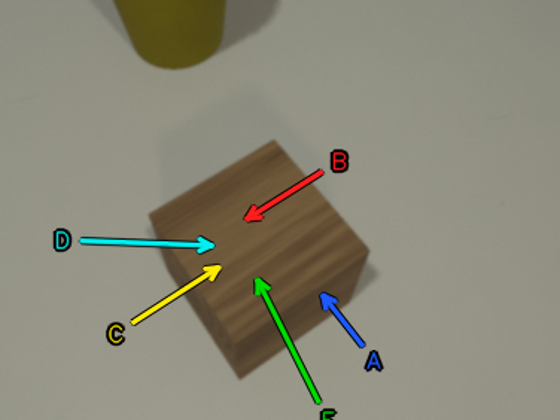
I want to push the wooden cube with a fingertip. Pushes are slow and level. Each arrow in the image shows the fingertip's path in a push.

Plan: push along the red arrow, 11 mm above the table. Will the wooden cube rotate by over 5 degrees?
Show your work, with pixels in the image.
The push goes from (321, 172) to (247, 218).
In the image, it goes mostly left.
The center of mass is at (256, 262). Projected to the push's height, it's at (256, 278).
The push's line passes above the center of mass.
Pushing left, above the center of mass, turns it counterclockwise.
Answer: Yes
